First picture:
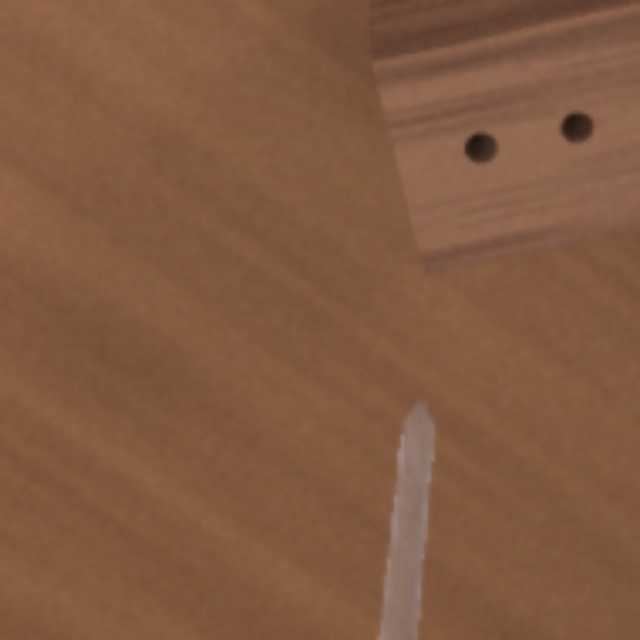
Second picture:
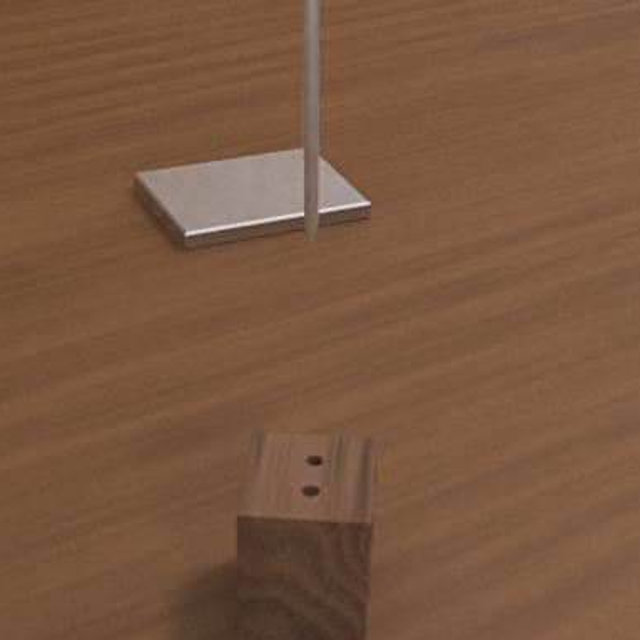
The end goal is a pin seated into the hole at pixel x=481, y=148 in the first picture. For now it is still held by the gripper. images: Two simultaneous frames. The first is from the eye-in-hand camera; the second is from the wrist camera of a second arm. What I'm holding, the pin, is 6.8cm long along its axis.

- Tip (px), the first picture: (421, 400)
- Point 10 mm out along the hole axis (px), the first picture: (488, 201)
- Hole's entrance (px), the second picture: (314, 460)
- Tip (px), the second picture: (311, 243)
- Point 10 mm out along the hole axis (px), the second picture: (316, 407)
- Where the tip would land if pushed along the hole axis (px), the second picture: (307, 436)
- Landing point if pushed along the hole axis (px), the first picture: (407, 183)

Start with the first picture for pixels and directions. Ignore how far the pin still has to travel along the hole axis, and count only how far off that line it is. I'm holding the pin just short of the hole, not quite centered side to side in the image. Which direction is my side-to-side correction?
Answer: Rightward.

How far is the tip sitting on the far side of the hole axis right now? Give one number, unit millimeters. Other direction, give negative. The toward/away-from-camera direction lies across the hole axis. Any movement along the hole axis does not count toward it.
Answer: +2.6

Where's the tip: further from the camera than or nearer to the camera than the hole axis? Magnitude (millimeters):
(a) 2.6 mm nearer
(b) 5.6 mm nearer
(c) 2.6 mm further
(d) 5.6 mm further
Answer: c

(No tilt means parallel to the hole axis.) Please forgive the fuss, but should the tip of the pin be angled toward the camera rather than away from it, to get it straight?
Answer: No

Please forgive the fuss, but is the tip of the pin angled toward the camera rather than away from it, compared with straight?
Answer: Yes

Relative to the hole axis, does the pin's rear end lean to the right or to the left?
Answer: Left

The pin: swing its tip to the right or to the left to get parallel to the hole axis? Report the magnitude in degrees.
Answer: Left, 5°
